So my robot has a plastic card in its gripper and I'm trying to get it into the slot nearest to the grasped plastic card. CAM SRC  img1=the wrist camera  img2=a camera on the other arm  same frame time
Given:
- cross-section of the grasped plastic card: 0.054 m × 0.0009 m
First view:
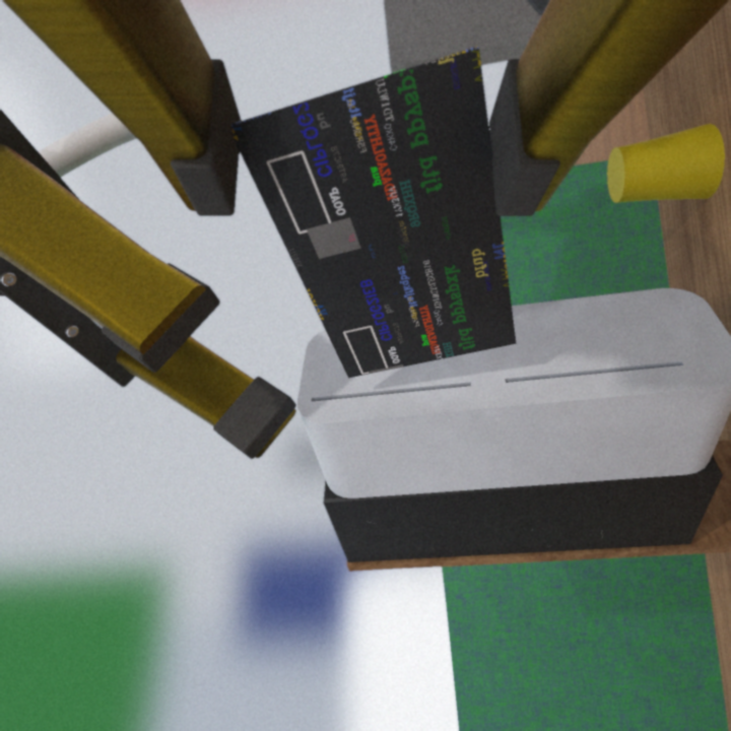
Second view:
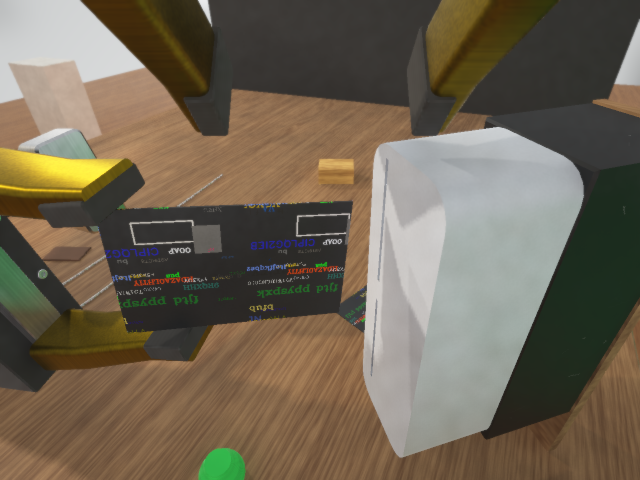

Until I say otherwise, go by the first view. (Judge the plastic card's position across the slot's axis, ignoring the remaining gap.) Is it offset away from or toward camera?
Toward
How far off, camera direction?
3.2 mm too close to the camera.
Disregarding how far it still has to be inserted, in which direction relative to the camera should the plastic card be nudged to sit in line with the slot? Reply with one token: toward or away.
away
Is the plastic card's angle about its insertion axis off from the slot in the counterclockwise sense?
Yes.
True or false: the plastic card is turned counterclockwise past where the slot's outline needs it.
True
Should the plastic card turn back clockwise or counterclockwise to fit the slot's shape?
clockwise
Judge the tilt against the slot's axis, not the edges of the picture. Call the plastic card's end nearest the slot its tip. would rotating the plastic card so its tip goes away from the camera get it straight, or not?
no
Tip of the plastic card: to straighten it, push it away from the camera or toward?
Toward
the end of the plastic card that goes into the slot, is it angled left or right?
right
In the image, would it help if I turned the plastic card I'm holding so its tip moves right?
No
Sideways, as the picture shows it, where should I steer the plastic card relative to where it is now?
Further left
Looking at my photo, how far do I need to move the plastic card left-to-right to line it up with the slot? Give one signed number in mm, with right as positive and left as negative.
-14.8 mm
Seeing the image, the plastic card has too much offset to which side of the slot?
The right
